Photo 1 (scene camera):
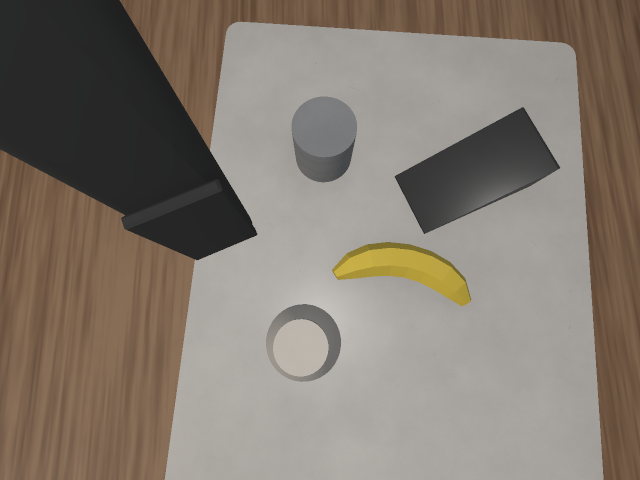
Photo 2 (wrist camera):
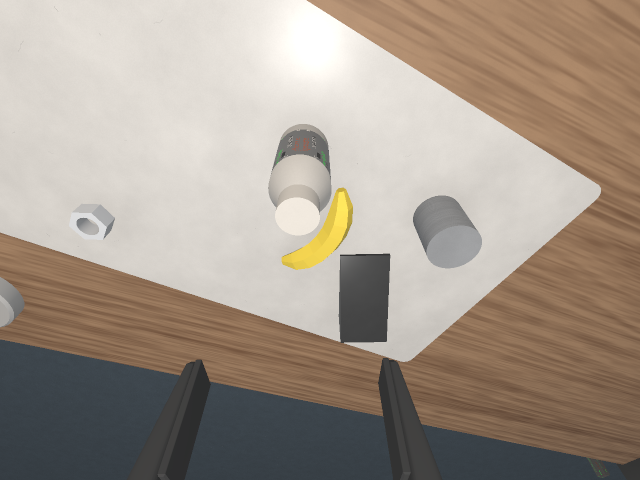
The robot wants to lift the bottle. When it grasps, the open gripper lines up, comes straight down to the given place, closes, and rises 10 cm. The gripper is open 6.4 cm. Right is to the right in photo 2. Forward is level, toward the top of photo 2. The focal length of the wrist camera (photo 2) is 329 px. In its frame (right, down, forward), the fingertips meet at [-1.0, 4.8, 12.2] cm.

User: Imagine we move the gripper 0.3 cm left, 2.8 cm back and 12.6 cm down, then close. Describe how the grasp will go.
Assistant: The fingers miss it, and close on air.

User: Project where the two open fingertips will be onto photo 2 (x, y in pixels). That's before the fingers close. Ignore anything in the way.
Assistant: [257, 235] and [345, 234]

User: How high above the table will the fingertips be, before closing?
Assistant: 9.3 cm
